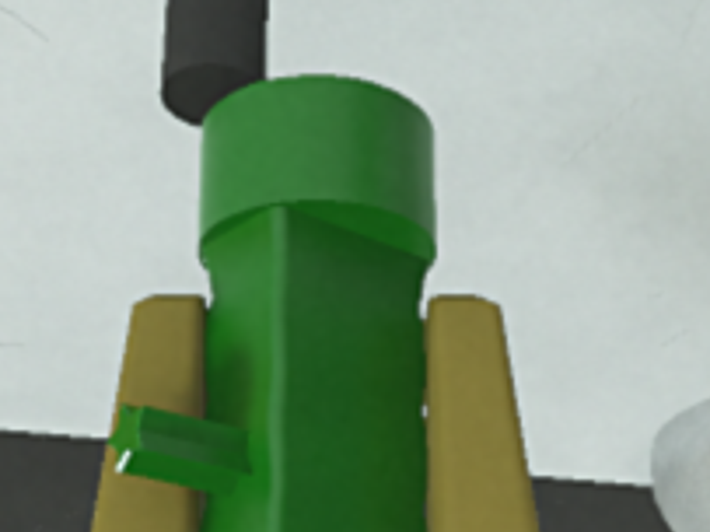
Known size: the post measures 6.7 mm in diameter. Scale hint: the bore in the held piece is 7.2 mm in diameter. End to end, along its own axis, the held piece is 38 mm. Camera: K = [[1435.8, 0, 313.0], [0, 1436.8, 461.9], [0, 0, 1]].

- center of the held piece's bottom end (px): (317,135)
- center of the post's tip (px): (213,97)
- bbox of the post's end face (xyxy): [160, 63, 266, 129]
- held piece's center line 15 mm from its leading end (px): (316,353)
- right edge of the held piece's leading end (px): (433,138)
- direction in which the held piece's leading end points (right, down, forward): [0.00, -0.96, 0.29]
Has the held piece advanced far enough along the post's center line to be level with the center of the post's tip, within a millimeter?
yes
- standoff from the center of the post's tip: 0.9 mm
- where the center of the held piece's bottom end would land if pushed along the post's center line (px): (317,124)
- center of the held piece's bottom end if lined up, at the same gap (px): (212,109)
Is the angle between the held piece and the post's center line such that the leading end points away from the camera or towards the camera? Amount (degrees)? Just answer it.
6° towards
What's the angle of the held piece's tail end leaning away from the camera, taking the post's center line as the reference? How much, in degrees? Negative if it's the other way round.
6
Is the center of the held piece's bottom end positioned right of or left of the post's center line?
right
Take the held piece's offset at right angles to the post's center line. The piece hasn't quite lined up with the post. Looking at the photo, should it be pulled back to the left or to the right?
It should be pulled back to the left.
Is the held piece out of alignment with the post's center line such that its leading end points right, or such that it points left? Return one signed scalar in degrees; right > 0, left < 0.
-1
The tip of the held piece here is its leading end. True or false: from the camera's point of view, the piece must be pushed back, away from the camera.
False
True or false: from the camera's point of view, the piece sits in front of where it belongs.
False
